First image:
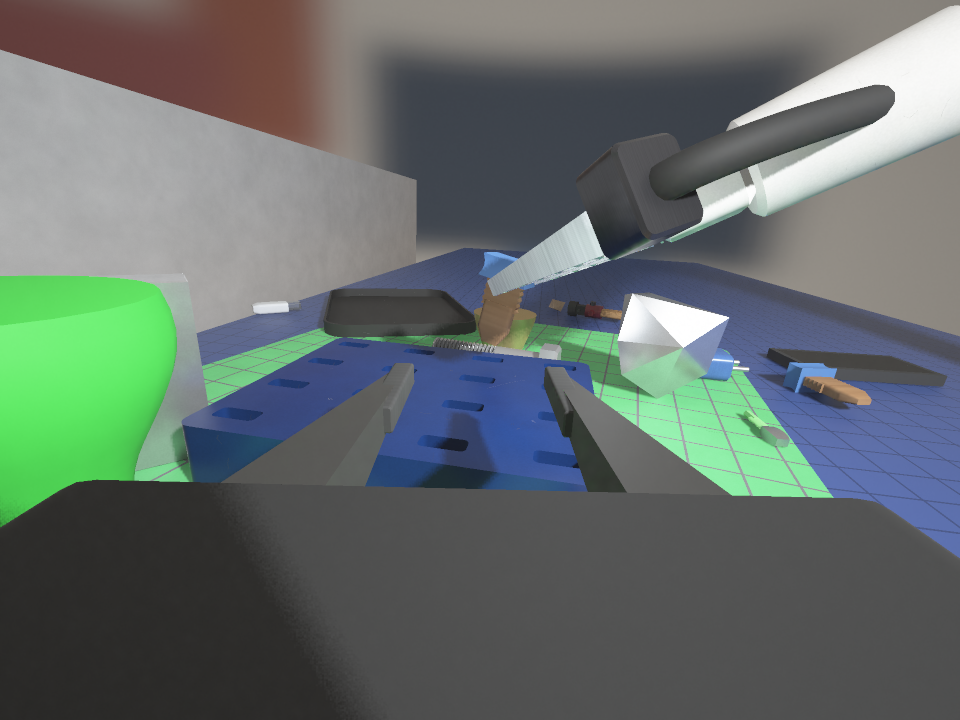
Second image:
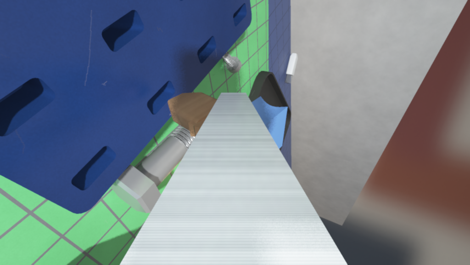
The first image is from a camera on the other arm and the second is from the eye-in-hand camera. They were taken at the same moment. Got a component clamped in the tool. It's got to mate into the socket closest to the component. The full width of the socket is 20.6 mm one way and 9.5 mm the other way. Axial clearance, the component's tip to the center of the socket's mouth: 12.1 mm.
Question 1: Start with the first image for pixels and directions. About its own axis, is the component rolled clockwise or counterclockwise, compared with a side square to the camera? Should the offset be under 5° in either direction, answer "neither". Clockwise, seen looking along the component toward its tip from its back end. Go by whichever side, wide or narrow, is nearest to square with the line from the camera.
Clockwise
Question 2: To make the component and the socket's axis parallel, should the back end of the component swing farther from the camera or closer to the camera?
Farther
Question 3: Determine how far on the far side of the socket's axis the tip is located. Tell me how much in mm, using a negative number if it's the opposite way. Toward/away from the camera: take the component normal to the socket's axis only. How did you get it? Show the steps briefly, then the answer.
The first image: tip at (489,342), socket at (487,359)
The second image: tip at (176,100), socket at (161,97)
Let g be the gap along the axis, d the offset away from the first image's camera, and s the offset to the right in the first image
s ≈ 0.5 mm
In the first image it looks 10.9 mm out along the axis: 0.95 g + 0.32 d = 10.9
In the second image it looks -0.5 mm across the axis (down is positive): 0.49 d + 0.87 s = -0.5
Solving: g = 12.1 mm, d = -1.9 mm
=> -1.9
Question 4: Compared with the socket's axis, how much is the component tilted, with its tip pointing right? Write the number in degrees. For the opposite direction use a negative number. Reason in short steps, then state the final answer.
Tip at (489,342)
50 mm back along its center line: (510,267)
If it were straight, that would be at (494,264)
The difference has a component of 16.3 px right
At about 1.64 px/mm, that's 16.3 / 1.64 = 9.9 mm
Its back end leans asin(9.9 / 50) = 11° that way, so its tip points left
=> -11
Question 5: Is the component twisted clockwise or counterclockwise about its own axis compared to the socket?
Clockwise
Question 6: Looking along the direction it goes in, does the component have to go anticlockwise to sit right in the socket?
Yes
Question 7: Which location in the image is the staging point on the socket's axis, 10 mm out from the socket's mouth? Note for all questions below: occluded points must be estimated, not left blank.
(488,344)
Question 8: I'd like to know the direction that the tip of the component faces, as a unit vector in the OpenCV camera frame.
[-0.25, 0.90, 0.35]
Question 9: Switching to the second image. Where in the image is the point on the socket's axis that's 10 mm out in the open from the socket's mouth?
(175,101)
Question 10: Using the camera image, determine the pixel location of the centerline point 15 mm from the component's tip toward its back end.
(195,110)
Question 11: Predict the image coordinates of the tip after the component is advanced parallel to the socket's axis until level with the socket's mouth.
(159,95)
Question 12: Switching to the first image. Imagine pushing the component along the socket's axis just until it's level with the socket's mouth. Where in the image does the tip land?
(488,360)
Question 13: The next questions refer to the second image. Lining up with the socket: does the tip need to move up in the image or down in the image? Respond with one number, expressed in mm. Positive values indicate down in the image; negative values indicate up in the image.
0.5
